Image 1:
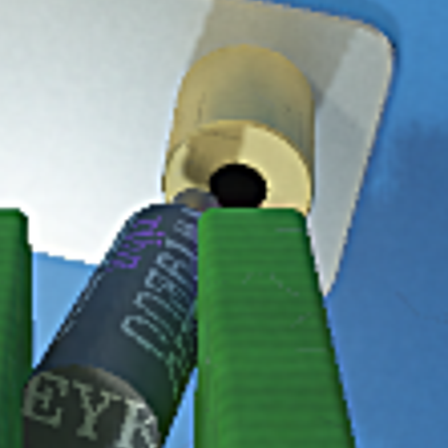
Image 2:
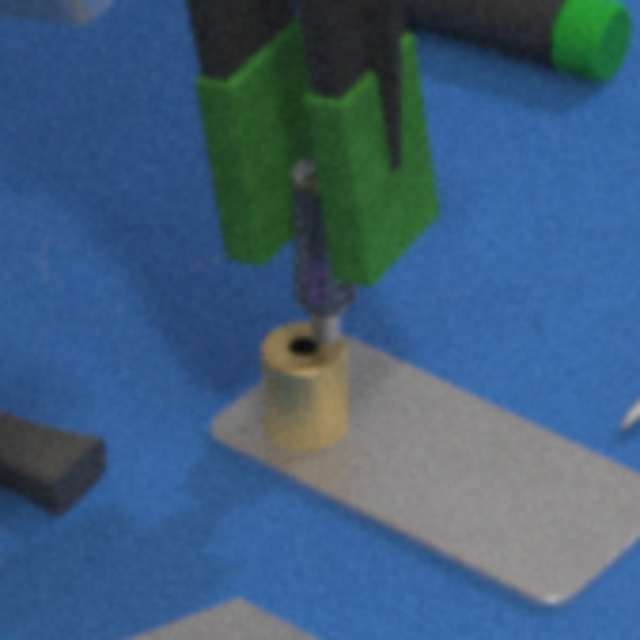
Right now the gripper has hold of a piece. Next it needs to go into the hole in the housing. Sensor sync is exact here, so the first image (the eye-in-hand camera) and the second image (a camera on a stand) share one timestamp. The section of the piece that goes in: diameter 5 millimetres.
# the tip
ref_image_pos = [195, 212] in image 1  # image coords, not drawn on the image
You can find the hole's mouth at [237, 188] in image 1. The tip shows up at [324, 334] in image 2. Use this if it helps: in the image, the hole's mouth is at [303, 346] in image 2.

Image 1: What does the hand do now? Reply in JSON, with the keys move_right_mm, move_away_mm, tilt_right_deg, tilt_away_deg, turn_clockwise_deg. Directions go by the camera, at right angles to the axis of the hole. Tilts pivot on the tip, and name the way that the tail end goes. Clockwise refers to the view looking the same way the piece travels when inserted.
{"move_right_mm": 3.7, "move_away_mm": -1.3, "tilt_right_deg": 8, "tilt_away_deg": 8, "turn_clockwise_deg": 0}
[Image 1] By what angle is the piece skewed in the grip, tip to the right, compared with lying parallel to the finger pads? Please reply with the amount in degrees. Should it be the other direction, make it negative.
14
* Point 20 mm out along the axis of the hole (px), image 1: [225, 315]
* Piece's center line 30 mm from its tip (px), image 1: [117, 369]
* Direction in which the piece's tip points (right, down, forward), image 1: [0.24, -0.18, 0.95]
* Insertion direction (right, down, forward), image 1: [0.12, -0.34, 0.93]
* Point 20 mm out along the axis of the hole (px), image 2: [299, 251]
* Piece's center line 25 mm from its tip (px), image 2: [324, 234]
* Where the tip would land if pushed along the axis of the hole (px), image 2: [325, 349]
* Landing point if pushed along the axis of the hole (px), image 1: [197, 194]
